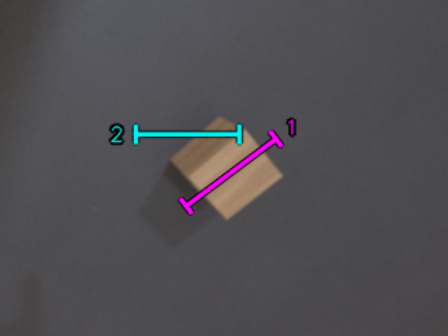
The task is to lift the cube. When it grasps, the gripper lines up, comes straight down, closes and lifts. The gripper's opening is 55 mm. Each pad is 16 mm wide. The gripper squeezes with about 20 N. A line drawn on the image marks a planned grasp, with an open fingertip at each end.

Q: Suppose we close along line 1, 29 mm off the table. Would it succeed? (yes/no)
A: yes
